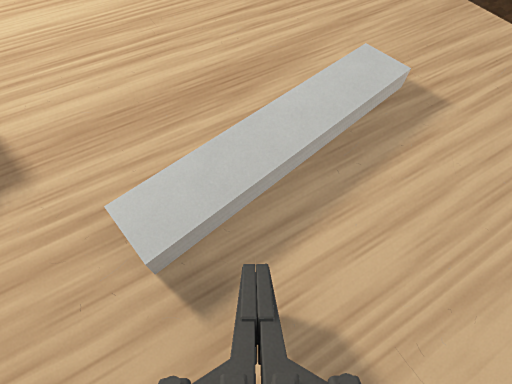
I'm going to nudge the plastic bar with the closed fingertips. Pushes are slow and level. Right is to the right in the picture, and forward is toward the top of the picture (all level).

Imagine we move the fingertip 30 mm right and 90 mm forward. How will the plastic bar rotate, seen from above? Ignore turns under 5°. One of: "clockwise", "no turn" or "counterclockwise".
no turn

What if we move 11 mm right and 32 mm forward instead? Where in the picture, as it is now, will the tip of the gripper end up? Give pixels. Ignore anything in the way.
(278, 218)

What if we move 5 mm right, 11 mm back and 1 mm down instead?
(267, 308)
